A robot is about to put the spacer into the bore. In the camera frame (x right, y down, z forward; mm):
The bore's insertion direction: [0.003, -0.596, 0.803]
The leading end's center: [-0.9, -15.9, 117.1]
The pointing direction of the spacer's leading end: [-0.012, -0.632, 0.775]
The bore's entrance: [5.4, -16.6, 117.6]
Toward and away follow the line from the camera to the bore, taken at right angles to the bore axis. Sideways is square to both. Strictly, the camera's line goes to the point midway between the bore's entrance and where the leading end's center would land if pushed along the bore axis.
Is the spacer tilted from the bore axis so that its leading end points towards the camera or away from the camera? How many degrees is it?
Towards, 3°
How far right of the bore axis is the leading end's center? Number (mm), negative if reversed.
-6
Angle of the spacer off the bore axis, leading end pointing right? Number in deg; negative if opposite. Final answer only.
-1
